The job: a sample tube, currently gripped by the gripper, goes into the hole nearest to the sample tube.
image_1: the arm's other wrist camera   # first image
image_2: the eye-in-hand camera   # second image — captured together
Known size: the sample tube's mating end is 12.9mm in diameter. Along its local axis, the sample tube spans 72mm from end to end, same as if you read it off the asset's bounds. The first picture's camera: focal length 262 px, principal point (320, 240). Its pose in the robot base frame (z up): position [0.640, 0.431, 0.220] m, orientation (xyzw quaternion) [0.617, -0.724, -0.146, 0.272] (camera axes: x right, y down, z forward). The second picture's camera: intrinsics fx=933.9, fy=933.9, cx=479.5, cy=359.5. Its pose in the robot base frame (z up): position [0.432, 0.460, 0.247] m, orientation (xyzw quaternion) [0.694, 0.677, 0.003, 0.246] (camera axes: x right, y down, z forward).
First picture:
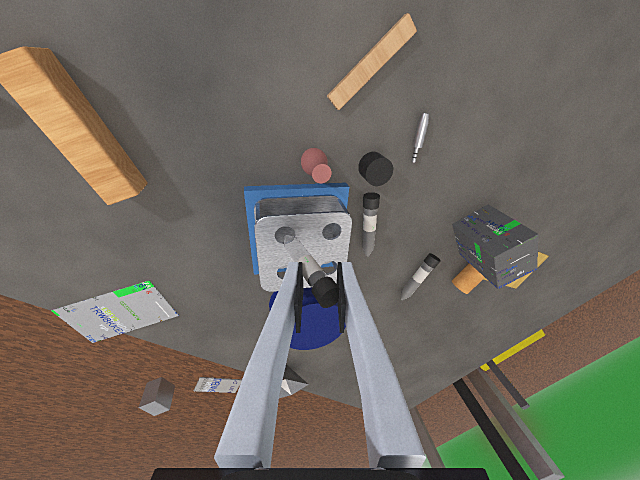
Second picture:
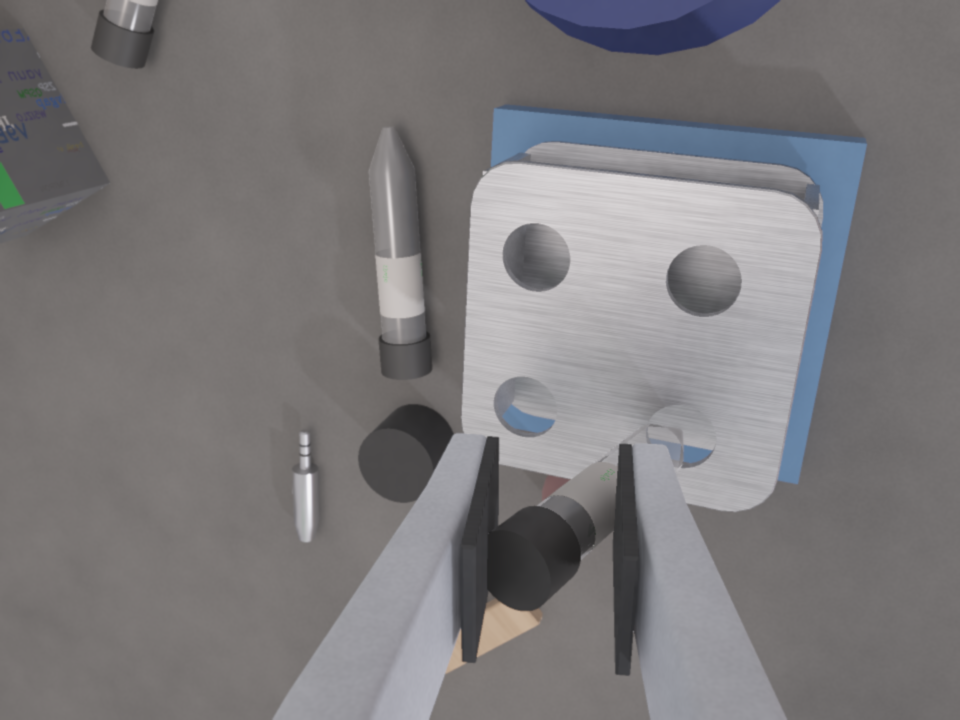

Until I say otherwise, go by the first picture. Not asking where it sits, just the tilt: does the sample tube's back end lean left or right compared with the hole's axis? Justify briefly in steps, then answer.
Leading end at (286, 236)
50 mm back along its center line: (314, 275)
If it were straight, that would be at (294, 278)
The difference has a component of 20.2 px right
At about 1.56 px/mm, that's 20.2 / 1.56 = 12.9 mm
Its back end leans asin(12.9 / 50) = 15° that way, so its leading end points left
So: Right
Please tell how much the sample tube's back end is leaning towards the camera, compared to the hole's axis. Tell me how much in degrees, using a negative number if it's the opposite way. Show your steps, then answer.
Leading end at (286, 236)
50 mm back along its center line: (314, 275)
If it were straight, that would be at (294, 278)
The difference has a component of 3.1 px away from the camera
At about 1.15 px/mm, that's 3.1 / 1.15 = 2.7 mm
Its back end leans asin(2.7 / 50) = 3° that way, so its leading end points towards the camera
So: -3
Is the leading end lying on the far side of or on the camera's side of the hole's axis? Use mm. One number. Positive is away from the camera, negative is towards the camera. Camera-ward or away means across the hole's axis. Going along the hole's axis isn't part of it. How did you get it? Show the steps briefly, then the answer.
The first picture: leading end at (286, 236), hole at (285, 235)
The second picture: leading end at (677, 434), hole at (680, 436)
Let g be the gap along the axis, d the offset away from the first picture's camera, and s the offset to the right in the first picture
s ≈ 0.7 mm
In the first picture it looks 1.1 mm out along the axis: 0.54 g + 0.84 d = 1.1
In the second picture it looks -0.4 mm out along the axis: 0.44 g - 0.86 d + 0.26 s = -0.4
Solving: g = 0.5 mm, d = 1.0 mm
So: 1.0
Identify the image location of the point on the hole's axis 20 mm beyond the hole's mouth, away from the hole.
(288, 249)
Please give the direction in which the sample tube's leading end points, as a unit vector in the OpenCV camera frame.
[-0.46, -0.52, 0.72]
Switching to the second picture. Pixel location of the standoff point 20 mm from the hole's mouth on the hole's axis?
(667, 475)
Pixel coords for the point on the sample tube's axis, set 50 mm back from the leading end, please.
(573, 520)
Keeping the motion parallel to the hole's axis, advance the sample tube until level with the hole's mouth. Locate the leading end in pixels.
(677, 433)
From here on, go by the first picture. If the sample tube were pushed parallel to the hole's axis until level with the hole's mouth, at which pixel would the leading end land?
(286, 236)
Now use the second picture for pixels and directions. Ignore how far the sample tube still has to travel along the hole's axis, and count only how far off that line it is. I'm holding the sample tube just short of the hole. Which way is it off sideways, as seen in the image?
Left.
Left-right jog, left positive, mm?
-1.0 mm
